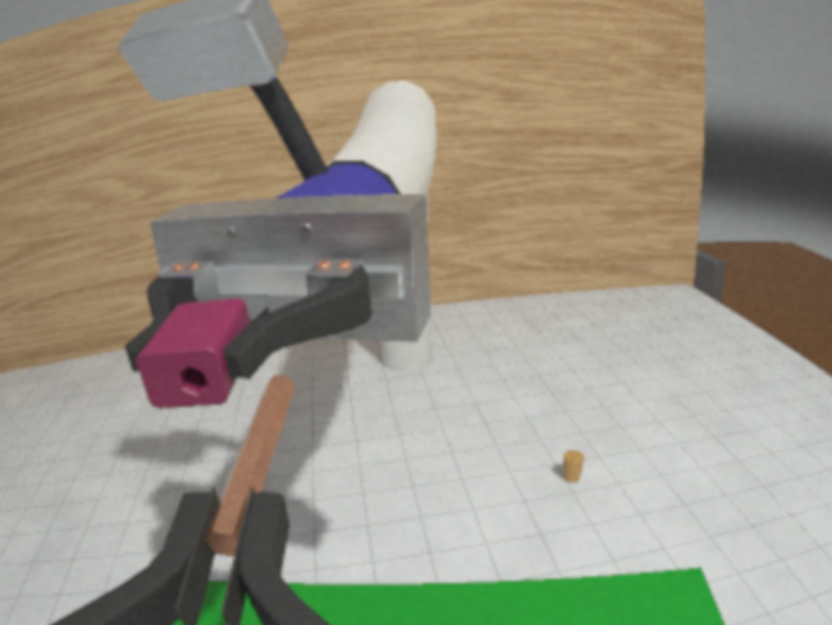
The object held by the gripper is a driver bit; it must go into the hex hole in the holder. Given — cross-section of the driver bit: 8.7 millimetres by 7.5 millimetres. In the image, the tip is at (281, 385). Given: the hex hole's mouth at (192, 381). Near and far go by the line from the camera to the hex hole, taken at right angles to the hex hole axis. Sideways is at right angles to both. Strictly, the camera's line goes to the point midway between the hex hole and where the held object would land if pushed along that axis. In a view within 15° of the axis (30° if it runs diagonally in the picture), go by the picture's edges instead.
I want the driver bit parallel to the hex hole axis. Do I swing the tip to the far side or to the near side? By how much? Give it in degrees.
2.2° to the near side

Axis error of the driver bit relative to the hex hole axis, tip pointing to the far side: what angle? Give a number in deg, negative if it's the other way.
2.2

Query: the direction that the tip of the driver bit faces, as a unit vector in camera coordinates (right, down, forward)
[-0.02, -0.53, 0.85]

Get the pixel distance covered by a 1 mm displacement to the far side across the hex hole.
2.7

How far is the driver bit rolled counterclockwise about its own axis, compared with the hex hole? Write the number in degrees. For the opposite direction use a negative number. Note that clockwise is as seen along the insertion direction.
20.0

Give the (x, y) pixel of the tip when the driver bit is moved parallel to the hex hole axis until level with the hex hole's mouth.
(281, 384)

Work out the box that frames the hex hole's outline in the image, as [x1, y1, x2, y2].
[179, 368, 206, 393]

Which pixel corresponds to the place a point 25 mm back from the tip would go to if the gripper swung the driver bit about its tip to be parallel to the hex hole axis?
(265, 434)

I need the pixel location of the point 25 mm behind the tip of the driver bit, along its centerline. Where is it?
(264, 430)

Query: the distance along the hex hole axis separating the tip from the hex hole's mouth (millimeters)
0.3

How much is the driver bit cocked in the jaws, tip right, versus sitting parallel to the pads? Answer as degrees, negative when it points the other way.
0.5
